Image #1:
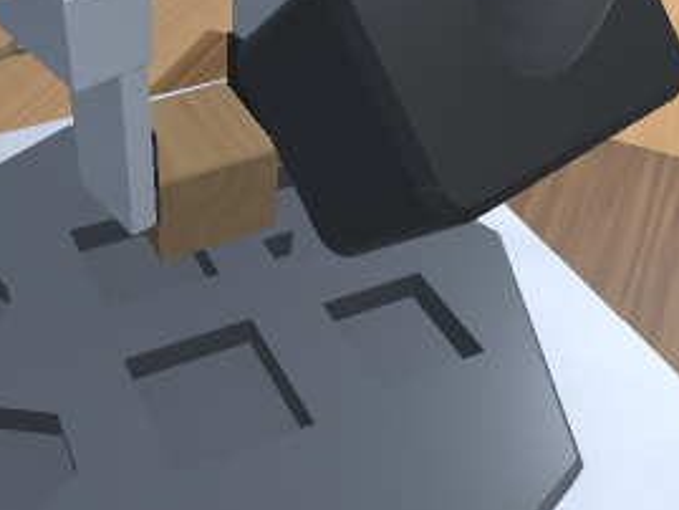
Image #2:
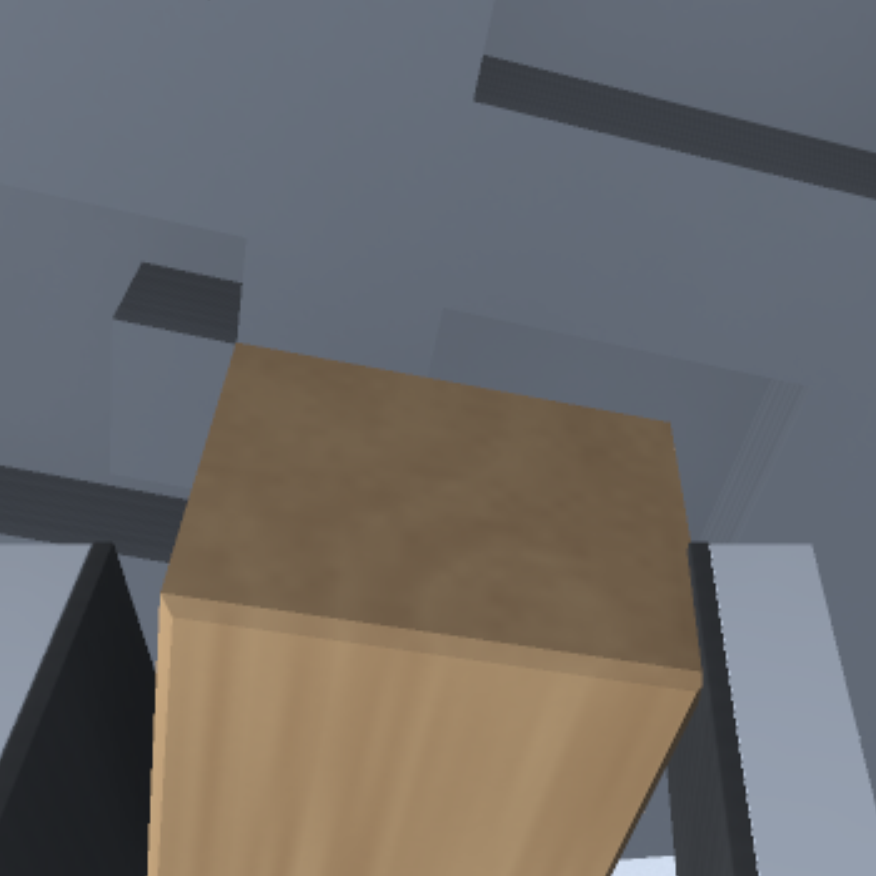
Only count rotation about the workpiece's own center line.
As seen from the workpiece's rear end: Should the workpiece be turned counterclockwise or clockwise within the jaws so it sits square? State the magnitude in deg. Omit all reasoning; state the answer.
Counterclockwise, 14°
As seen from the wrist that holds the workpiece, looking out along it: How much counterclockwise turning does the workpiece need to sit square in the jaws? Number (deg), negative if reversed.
14
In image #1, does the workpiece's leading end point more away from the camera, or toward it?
Away
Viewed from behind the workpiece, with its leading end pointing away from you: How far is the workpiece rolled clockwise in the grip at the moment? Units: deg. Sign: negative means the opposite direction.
14
